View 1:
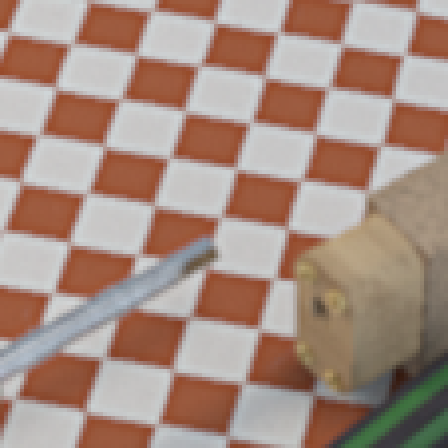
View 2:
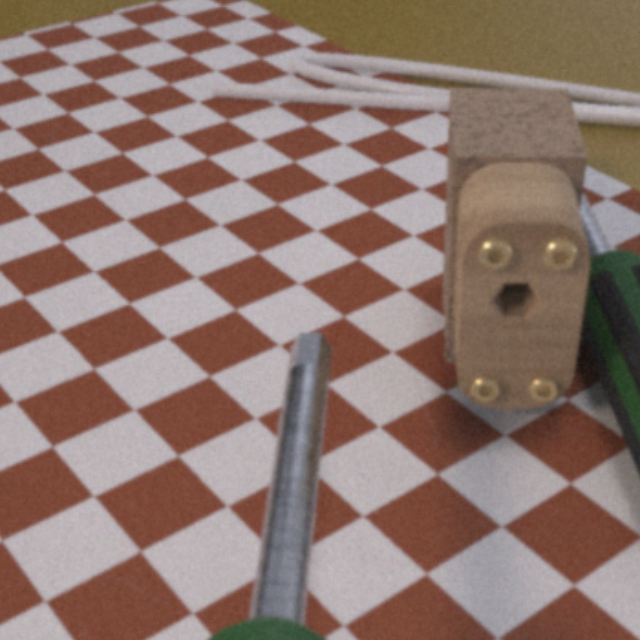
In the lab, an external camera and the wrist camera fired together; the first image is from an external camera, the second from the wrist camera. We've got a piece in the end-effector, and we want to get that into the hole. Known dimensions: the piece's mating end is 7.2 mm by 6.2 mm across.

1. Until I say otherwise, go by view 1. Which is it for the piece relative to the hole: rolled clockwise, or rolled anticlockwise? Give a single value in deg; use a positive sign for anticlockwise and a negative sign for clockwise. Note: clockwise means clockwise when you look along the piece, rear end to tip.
0

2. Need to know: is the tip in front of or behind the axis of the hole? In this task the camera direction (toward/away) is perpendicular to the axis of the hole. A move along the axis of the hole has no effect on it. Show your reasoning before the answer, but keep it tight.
View 1: tip at (212, 248), hole at (320, 312)
View 2: tip at (311, 345), hole at (516, 302)
Let g be the gap along the axis, d the offset away from view 1's camera, and s the offset downward in view 1
s ≈ -25.8 mm
In view 1 it looks 14.8 mm out along the axis: 0.91 g + 0.42 d + 0.01 s = 14.8
In view 2 it looks -36.5 mm across the axis (right is positive): -0.72 d + 0.7 s = -36.5
Solving: g = 4.7 mm, d = 25.6 mm
Final answer: Behind

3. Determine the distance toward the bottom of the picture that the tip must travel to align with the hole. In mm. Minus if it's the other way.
+25.8
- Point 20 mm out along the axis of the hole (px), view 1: (253, 351)
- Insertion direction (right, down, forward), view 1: [0.74, -0.49, 0.46]
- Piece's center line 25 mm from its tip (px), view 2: (300, 438)
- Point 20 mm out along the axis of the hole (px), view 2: (525, 371)
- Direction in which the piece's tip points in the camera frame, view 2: [0.01, -0.67, 0.74]
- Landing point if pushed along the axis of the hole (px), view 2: (313, 330)
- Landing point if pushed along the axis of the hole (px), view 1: (227, 240)

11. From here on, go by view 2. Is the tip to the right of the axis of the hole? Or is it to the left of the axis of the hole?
Left

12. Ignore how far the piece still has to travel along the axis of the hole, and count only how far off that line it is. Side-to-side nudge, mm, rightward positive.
36.0 mm
